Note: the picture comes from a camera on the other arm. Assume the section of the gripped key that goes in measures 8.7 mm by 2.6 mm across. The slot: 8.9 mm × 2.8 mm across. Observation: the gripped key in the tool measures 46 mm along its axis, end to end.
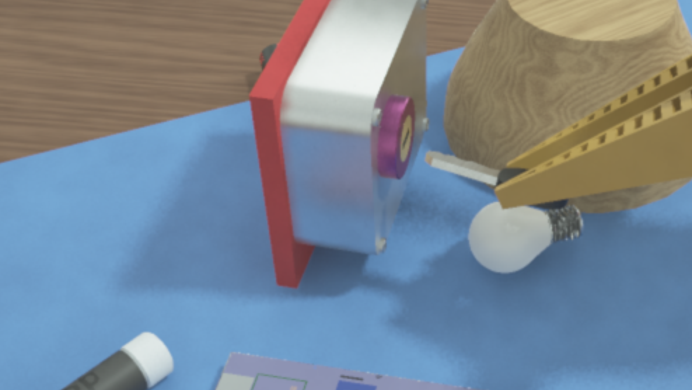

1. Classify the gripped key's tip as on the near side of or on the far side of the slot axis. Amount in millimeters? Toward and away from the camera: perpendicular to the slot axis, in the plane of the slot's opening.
Unclear from this view: probably between 9 mm to the near side and 1 mm to the far side. A closer look or another angle would help.
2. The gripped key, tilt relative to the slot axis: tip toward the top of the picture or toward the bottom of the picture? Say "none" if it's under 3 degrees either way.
Up
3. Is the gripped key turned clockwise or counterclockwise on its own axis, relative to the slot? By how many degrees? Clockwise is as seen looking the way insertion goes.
Clockwise, 24 degrees
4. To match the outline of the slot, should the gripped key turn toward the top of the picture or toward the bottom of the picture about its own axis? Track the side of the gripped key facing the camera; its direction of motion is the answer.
Down
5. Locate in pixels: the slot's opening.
[405, 138]
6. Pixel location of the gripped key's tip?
[426, 155]
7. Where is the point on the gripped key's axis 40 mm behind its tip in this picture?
[549, 192]
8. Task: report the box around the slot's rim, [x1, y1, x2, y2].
[402, 126, 409, 150]
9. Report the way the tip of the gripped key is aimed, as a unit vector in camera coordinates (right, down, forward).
[-0.94, -0.29, 0.17]
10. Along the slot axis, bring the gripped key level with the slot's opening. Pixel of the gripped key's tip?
[403, 152]
